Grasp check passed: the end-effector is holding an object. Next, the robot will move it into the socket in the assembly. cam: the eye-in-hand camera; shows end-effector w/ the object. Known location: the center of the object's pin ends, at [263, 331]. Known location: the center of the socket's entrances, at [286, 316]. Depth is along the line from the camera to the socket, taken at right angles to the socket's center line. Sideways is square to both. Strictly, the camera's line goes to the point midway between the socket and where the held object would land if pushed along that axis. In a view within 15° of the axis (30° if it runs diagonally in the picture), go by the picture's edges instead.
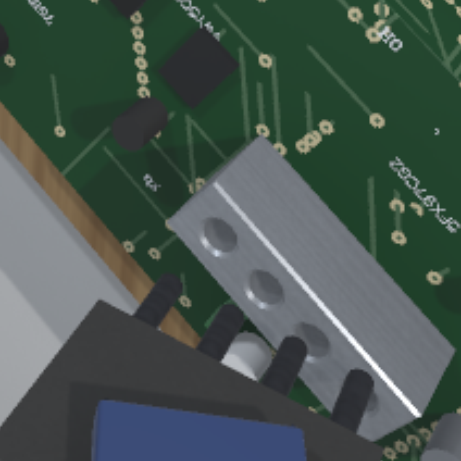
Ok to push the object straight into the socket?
No. Swing the object's tail end 5.9 deg to the left and 4.1 deg further from the camera, pivoting on its leading end. Turn it 25.8 deg clockwise, as seen from its tail end. Move the object 1.1 mm to the right. Then slide it straight in.
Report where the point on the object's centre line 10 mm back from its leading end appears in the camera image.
[232, 387]
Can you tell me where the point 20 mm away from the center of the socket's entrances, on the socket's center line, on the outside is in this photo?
[204, 427]
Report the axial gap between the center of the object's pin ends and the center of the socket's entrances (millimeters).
3.8 mm
